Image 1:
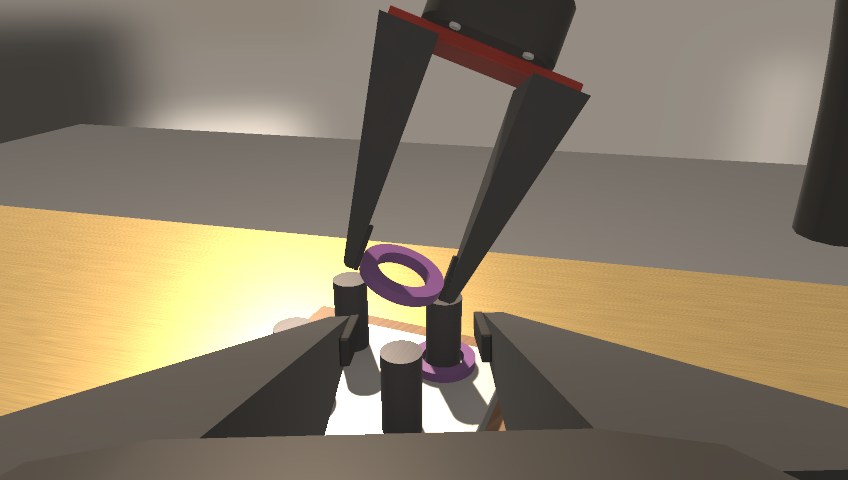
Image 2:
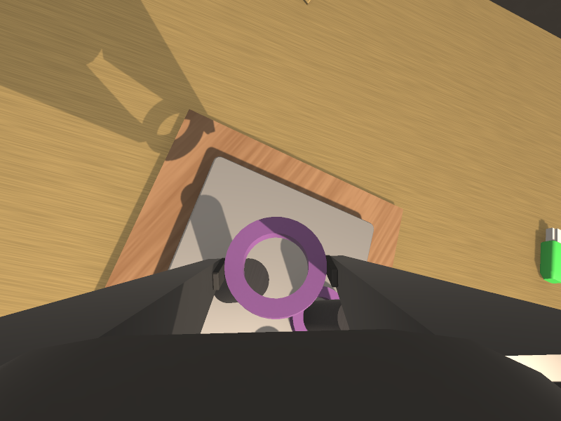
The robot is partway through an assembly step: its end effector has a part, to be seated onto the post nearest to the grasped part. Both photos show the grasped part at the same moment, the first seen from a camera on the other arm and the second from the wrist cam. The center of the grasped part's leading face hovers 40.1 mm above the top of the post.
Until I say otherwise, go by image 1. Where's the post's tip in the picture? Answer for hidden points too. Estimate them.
(401, 351)

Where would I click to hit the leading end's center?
(399, 279)

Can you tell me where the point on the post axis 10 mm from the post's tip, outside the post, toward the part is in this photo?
(400, 333)

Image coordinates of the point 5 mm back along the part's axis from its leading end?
(403, 270)

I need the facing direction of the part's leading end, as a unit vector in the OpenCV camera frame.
[-0.35, 0.81, 0.47]

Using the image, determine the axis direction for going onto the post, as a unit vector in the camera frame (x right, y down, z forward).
[0.00, 0.93, 0.38]

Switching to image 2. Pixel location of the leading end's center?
(275, 268)

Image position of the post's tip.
(249, 279)

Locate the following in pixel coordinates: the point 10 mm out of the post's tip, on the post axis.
(254, 277)

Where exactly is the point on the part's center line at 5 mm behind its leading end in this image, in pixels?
(275, 265)

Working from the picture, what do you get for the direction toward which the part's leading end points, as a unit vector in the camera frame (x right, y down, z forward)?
[0.01, 0.37, 0.93]

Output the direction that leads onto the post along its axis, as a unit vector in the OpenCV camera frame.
[-0.34, 0.25, 0.91]

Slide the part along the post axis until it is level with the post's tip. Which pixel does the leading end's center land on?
(249, 276)

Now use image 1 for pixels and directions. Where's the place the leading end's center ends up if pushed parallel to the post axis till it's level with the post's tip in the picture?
(400, 353)

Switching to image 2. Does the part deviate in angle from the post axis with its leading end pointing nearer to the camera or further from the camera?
further

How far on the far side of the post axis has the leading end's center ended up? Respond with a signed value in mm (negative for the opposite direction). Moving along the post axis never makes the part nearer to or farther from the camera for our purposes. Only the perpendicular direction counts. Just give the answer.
0.5

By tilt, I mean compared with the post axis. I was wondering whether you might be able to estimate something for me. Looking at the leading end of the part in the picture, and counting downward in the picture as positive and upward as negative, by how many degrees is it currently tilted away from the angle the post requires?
+12°
